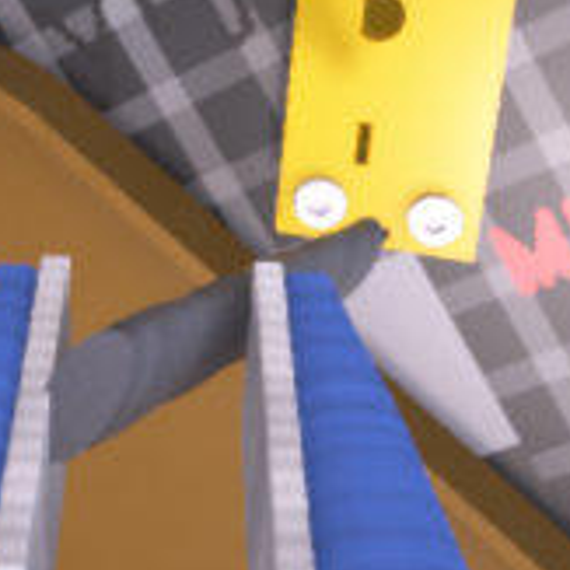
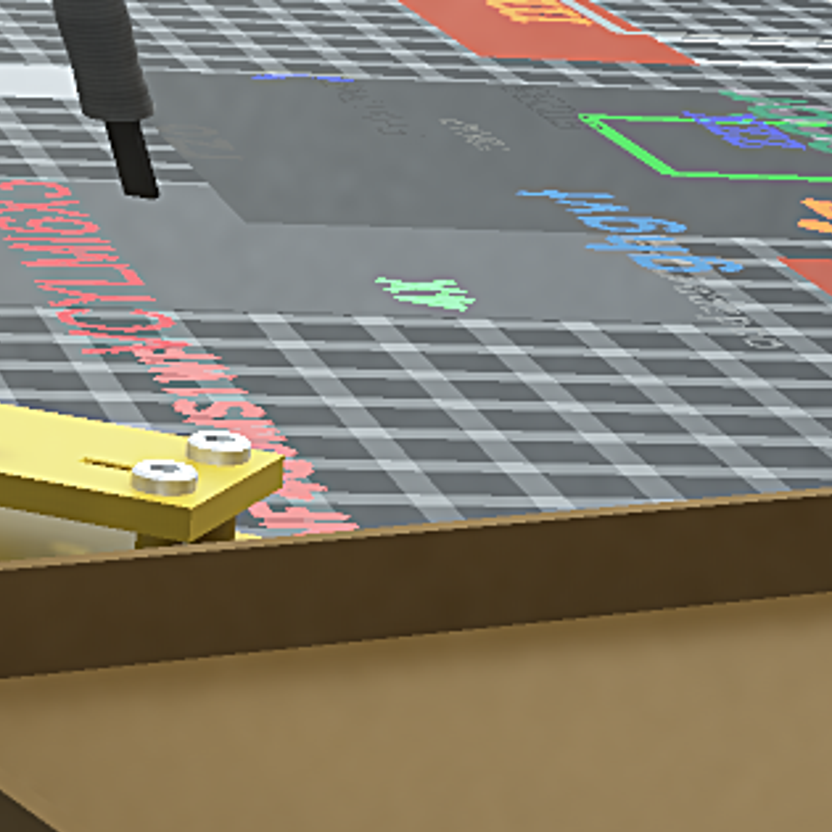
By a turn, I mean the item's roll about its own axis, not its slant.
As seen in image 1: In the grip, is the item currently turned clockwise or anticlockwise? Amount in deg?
clockwise, 35°
